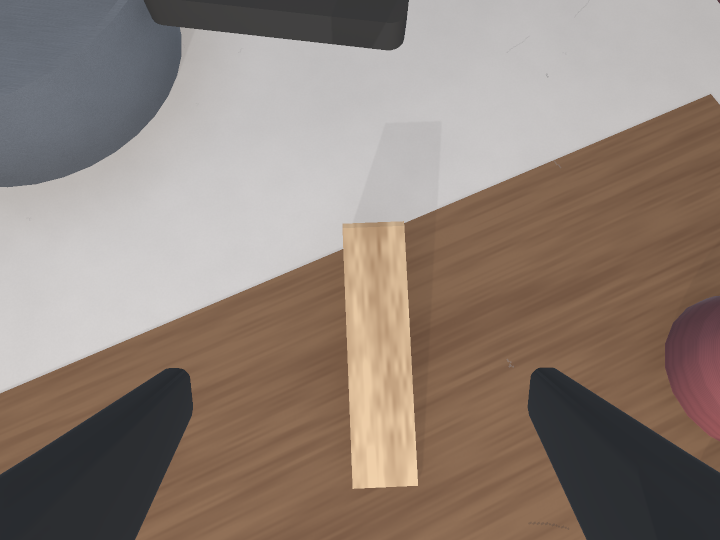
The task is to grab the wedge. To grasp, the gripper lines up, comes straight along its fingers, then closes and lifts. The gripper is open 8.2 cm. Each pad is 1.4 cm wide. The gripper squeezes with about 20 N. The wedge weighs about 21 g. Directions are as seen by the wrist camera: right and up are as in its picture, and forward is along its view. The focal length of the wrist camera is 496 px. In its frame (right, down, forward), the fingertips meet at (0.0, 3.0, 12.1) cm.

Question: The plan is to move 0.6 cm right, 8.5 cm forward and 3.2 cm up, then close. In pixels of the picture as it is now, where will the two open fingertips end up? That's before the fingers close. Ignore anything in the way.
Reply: (275, 265) and (473, 265)

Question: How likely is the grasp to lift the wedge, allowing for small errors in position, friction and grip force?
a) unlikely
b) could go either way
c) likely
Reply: c
